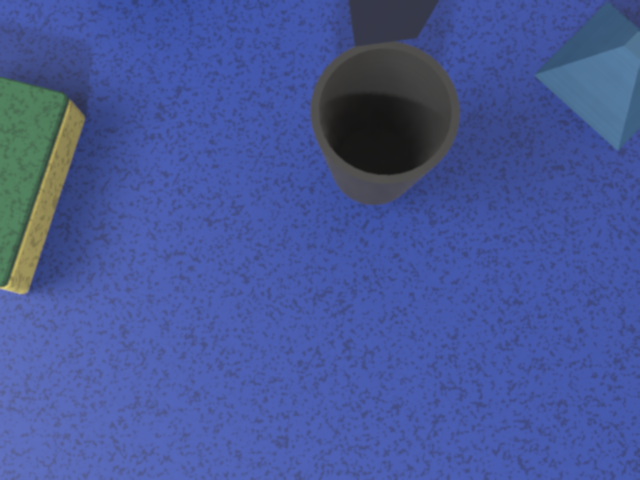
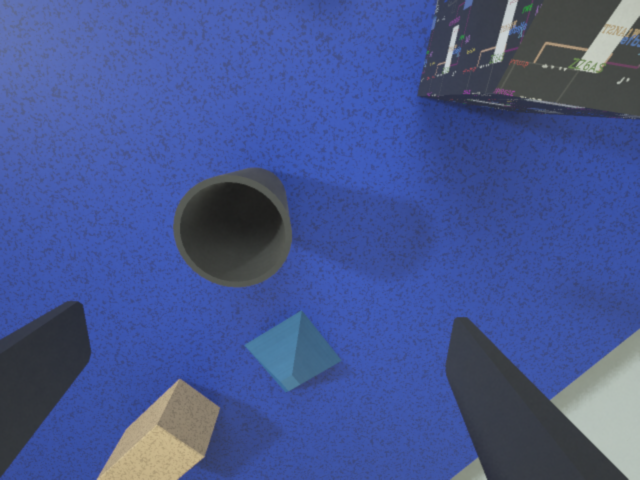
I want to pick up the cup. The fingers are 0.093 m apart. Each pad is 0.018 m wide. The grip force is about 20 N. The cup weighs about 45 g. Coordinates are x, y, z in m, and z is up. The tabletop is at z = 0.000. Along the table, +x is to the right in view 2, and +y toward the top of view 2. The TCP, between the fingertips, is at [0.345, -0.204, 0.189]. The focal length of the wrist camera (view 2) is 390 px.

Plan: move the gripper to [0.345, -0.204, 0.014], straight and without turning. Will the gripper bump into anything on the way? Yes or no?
Yes

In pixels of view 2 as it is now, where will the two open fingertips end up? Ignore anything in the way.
[231, 186] and [368, 192]

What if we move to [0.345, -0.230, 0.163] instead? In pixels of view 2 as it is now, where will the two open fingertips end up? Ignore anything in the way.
[145, 351] and [417, 361]

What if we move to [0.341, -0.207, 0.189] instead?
[75, 340] and [433, 354]
